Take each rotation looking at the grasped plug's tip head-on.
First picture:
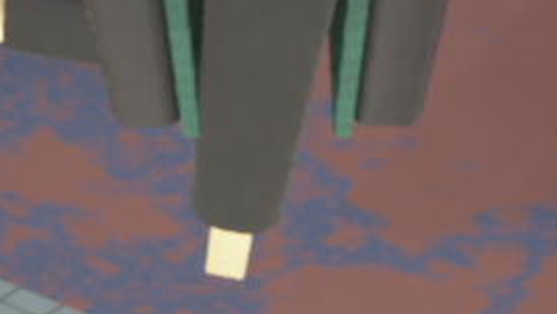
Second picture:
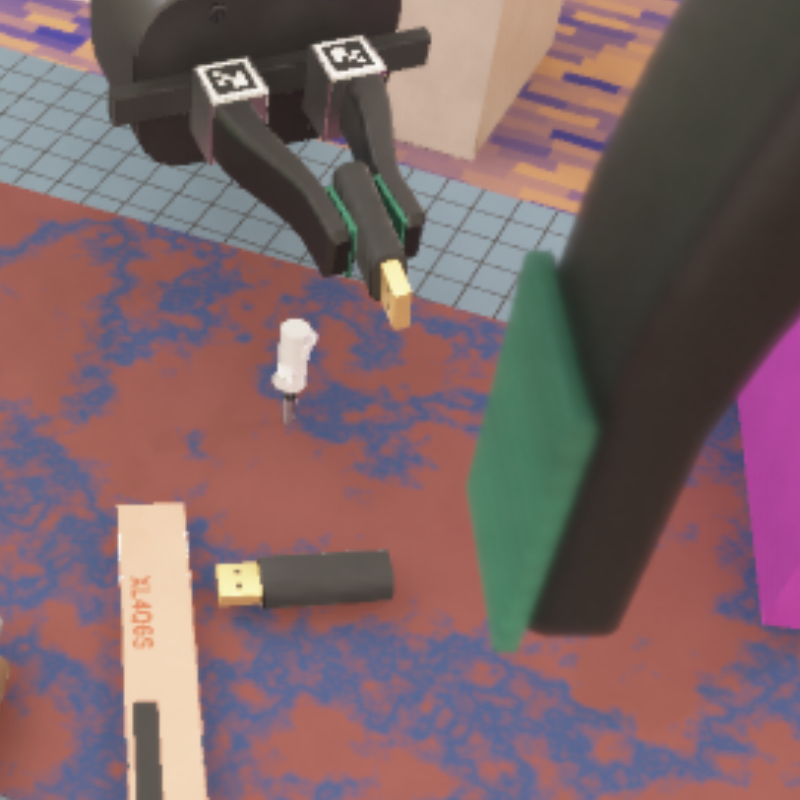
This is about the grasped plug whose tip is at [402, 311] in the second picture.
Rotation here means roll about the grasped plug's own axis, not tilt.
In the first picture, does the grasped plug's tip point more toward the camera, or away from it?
Away
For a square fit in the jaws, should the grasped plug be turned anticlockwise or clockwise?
Clockwise
